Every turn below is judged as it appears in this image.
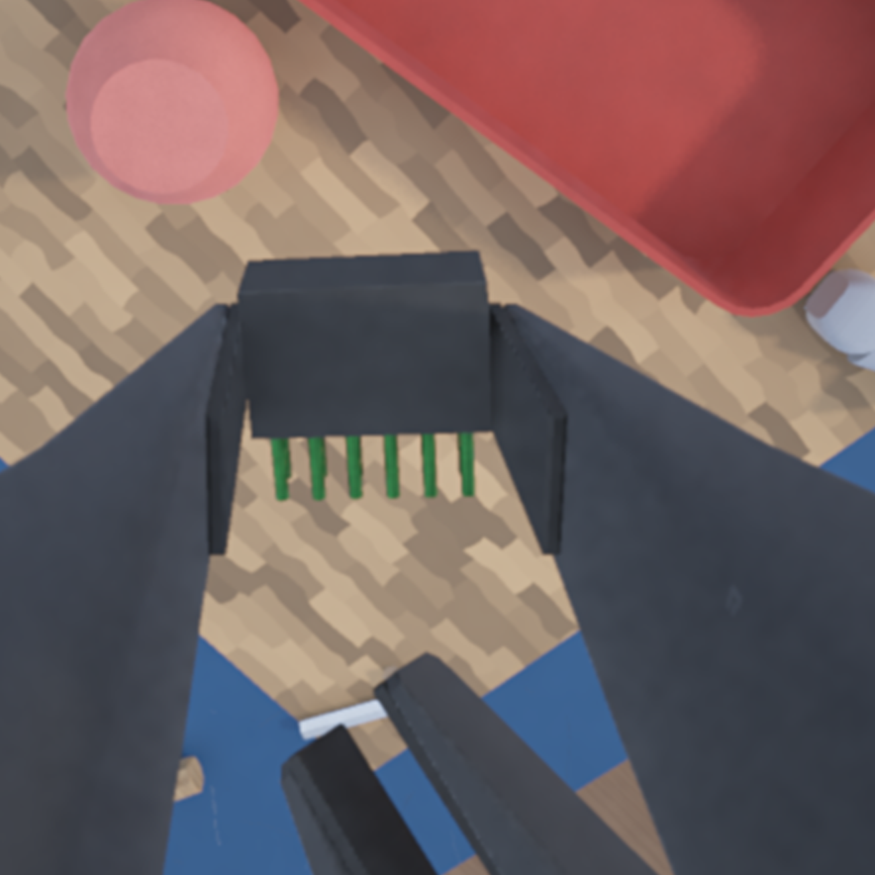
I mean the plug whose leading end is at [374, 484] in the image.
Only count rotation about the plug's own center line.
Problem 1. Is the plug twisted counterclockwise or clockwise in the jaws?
Clockwise
